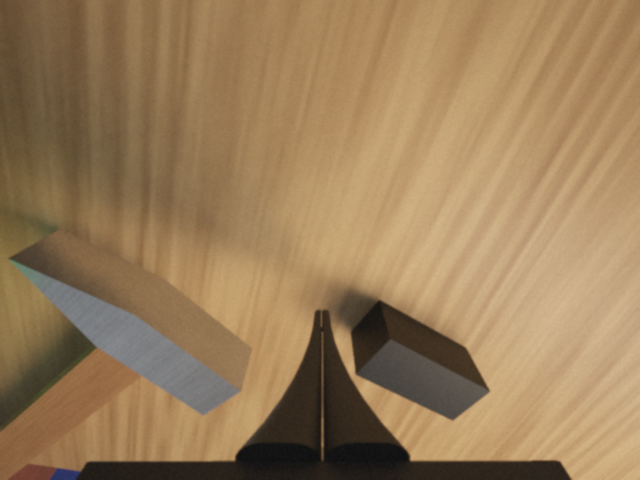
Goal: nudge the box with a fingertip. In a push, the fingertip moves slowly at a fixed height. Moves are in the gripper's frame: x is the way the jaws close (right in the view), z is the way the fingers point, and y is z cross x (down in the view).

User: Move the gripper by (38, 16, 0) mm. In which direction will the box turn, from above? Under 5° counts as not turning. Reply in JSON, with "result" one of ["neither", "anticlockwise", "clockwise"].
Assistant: {"result": "clockwise"}

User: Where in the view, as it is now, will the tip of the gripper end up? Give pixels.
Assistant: (402, 339)

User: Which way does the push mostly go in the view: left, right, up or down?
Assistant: right

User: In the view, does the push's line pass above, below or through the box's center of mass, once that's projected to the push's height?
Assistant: Above it
